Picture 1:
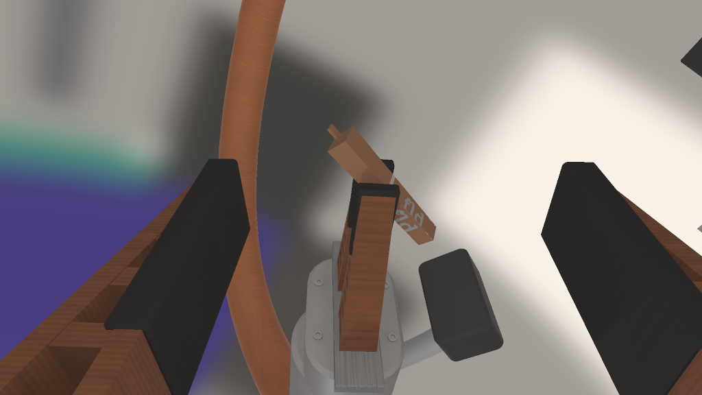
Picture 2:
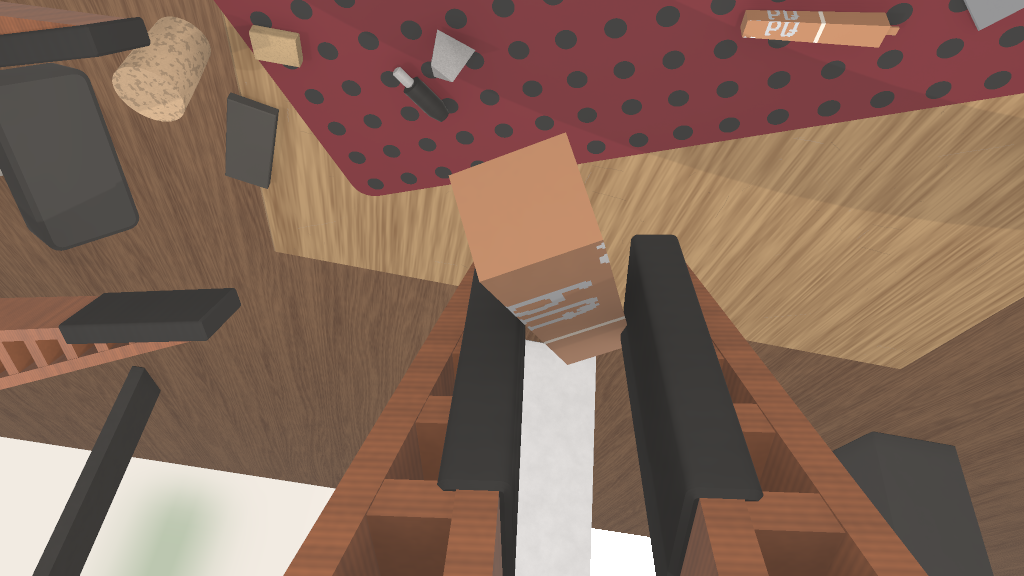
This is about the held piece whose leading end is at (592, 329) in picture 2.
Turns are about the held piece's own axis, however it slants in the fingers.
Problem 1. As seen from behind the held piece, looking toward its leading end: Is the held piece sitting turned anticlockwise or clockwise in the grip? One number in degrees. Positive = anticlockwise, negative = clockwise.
18
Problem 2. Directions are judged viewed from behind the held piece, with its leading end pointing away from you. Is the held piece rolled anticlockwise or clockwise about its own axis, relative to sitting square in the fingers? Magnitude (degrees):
anticlockwise, 18°
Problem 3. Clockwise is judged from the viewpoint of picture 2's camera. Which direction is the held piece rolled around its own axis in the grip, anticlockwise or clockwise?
anticlockwise
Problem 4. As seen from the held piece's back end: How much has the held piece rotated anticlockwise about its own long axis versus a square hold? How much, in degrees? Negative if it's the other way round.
18
